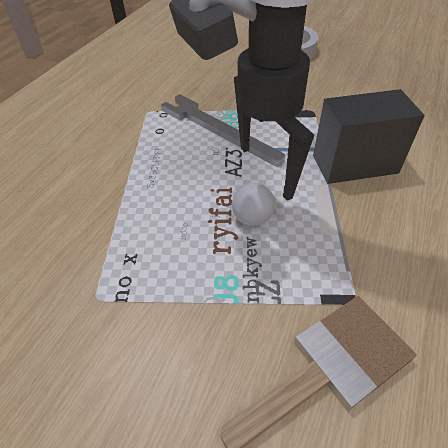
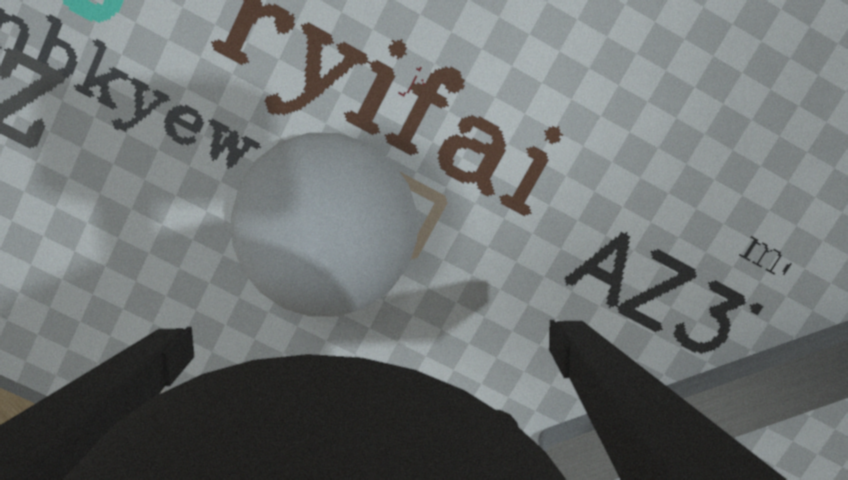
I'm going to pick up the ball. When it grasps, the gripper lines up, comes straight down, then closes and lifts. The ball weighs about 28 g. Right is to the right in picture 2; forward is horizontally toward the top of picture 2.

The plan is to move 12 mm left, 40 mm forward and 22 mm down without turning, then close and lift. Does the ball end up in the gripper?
No.
